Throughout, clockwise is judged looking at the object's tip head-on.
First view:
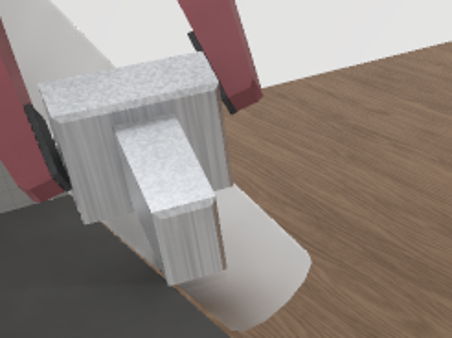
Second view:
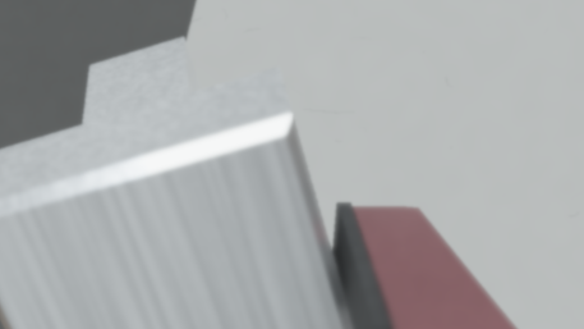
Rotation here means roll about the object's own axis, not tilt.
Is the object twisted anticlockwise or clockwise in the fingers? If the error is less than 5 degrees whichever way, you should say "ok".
Clockwise
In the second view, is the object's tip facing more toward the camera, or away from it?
Away
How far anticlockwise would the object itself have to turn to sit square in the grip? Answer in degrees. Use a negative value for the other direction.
+18
